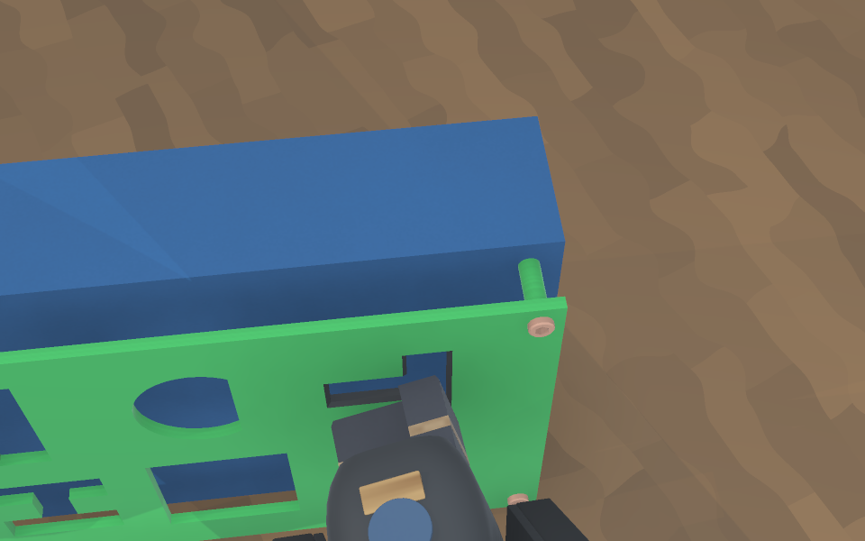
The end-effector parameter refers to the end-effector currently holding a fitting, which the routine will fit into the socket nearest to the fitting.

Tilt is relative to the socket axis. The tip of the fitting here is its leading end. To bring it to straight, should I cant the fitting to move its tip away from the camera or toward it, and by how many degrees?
Tip away from the camera, 5°
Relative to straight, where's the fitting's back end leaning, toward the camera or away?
It's leaning away from the camera.
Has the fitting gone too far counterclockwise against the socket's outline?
Yes
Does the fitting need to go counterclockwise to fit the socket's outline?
No
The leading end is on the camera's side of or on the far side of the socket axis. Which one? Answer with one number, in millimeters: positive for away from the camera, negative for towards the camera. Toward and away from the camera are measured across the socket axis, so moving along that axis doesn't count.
3.0
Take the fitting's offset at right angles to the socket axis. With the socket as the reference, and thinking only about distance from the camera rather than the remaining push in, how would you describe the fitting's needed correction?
Closer to the camera
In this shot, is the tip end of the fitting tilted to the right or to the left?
It's tilted to the left.
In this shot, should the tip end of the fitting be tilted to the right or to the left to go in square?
It should be tilted to the right.
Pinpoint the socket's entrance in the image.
(388, 389)
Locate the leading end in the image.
(391, 412)
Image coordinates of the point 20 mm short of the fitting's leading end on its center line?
(409, 492)
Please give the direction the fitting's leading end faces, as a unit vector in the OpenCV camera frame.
[-0.22, -0.84, 0.49]
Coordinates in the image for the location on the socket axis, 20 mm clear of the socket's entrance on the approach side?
(397, 468)
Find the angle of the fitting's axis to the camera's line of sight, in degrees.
67
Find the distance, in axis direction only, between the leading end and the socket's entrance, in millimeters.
4.3
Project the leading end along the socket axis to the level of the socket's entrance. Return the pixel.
(389, 396)
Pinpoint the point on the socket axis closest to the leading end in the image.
(390, 406)
